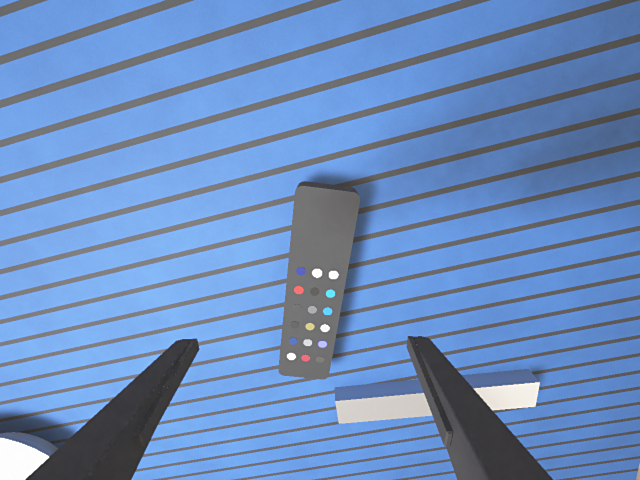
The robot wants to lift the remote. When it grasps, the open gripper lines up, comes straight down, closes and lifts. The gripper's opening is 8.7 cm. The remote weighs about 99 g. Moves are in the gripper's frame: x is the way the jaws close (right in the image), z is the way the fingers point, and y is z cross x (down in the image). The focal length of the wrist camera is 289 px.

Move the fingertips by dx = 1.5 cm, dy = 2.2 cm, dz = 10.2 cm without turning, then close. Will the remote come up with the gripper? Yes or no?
Yes

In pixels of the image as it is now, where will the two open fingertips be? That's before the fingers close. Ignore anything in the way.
(275, 273) and (387, 272)

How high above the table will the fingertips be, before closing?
0.6 cm
